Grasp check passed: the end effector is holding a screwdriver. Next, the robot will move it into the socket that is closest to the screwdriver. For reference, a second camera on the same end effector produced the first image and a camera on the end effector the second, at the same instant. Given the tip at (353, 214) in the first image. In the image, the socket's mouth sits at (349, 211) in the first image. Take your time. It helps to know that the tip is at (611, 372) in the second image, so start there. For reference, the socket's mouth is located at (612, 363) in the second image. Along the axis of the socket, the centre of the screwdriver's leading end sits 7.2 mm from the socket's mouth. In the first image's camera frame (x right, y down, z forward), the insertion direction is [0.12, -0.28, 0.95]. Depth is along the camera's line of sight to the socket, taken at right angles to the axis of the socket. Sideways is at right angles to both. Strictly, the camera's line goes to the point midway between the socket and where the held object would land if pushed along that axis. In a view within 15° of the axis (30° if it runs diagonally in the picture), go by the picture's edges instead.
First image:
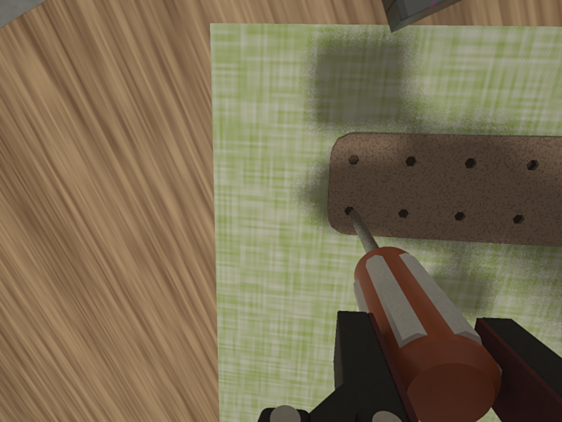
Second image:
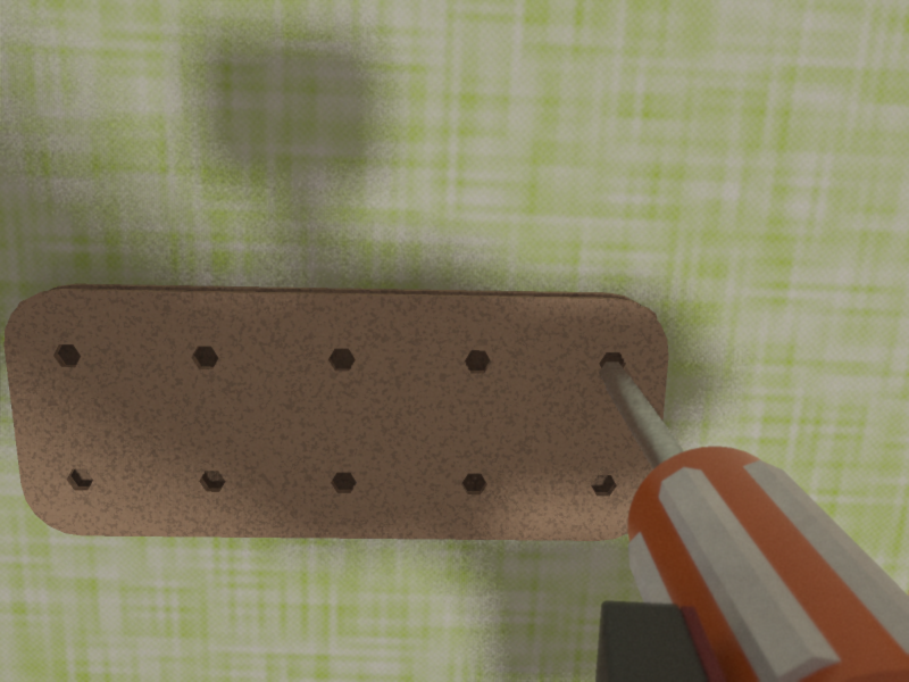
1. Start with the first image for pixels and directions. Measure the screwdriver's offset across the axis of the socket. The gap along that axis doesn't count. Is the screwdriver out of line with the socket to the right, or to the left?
right

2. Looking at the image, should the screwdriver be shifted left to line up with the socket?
Yes

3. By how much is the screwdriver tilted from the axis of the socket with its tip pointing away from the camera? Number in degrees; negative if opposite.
-1

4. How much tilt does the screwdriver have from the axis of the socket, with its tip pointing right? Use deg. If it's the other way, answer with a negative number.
-2

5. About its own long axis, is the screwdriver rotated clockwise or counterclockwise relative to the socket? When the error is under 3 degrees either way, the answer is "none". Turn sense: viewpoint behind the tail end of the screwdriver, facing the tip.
none
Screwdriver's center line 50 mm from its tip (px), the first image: (370, 245)
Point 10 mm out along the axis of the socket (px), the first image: (351, 215)
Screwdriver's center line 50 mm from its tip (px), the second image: (660, 448)
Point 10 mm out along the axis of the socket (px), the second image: (621, 374)
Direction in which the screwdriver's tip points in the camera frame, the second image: [0.02, -0.24, 0.97]
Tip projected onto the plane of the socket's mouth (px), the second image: (605, 364)
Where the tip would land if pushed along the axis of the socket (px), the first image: (352, 210)

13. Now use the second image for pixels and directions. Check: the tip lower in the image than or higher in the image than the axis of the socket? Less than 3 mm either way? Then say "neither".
neither

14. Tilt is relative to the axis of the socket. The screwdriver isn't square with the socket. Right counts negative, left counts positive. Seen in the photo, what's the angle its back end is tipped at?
2°

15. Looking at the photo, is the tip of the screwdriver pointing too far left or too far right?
It's pointing too far right.
